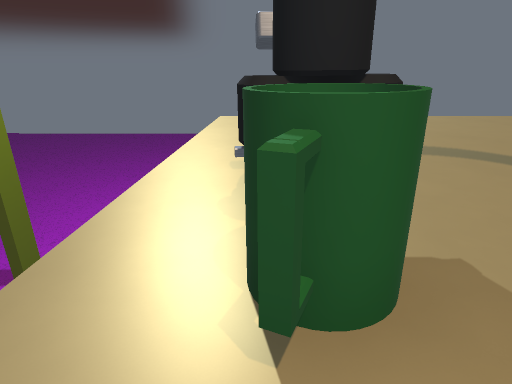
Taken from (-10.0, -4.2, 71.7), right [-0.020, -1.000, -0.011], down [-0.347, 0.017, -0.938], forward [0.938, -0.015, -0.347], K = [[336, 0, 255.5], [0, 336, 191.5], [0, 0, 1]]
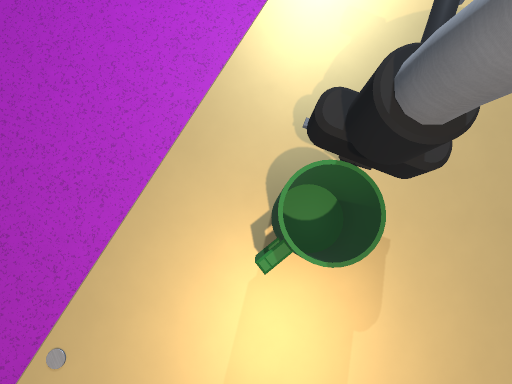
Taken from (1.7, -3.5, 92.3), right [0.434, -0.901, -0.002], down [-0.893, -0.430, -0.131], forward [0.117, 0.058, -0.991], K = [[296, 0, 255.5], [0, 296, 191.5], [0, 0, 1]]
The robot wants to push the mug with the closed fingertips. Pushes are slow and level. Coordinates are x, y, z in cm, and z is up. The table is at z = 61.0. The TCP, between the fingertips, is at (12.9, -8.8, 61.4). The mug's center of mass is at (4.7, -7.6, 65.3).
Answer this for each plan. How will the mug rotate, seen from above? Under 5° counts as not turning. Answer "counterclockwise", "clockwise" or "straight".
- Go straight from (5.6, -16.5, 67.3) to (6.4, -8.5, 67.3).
counterclockwise
